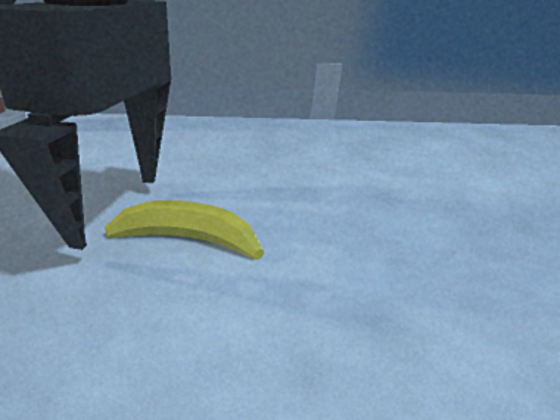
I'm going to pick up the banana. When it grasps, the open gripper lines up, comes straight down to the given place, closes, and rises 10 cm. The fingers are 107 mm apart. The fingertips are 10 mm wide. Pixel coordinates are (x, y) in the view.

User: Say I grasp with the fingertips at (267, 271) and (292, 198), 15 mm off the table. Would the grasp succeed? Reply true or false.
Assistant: false
